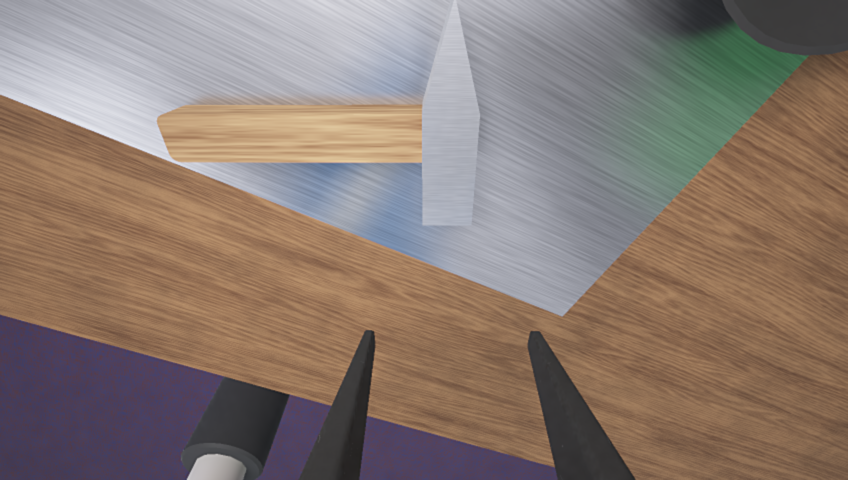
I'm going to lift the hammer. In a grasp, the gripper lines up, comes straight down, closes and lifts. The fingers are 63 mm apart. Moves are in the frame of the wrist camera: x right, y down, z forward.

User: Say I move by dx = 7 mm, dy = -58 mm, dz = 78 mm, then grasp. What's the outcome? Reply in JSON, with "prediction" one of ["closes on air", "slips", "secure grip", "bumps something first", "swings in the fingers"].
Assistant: {"prediction": "swings in the fingers"}

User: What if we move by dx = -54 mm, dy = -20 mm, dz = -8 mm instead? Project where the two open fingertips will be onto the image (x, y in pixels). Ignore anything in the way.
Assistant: [233, 291] and [395, 292]

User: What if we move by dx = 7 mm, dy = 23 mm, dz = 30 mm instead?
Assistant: [398, 367] and [526, 368]

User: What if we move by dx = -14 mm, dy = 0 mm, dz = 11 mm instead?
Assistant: [346, 330] and [489, 331]

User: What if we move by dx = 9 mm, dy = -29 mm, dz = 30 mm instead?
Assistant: [402, 262] and [530, 262]

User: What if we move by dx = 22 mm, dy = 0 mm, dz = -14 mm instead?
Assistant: [428, 347] and [598, 348]

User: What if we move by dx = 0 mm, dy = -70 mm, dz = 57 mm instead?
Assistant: [388, 188] and [499, 188]

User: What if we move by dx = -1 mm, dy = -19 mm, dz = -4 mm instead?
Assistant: [370, 293] and [528, 293]

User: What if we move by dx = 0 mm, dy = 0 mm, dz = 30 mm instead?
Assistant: [383, 321] and [510, 321]
